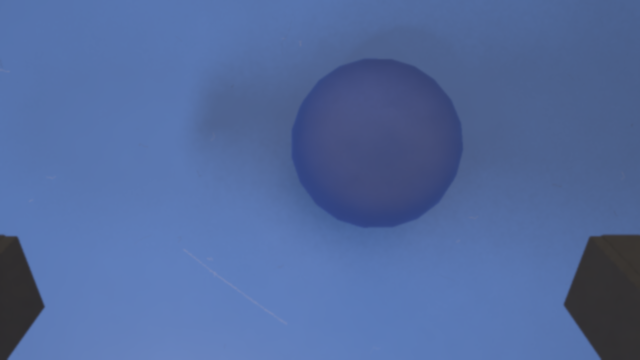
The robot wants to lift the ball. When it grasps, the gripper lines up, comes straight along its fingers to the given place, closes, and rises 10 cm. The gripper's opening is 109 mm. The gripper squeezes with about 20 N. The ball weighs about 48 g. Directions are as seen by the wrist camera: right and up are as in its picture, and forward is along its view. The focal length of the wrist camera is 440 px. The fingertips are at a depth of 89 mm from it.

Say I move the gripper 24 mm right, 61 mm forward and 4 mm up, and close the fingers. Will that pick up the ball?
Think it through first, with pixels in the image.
Open fingertips: (223, 221) and (543, 221)
Their height above the table: 13 mm
Way in: clear.
The fingers overlap it by 15 mm from their tips.
They only catch its edge, so the first finger pushes it aside.
Answer: No
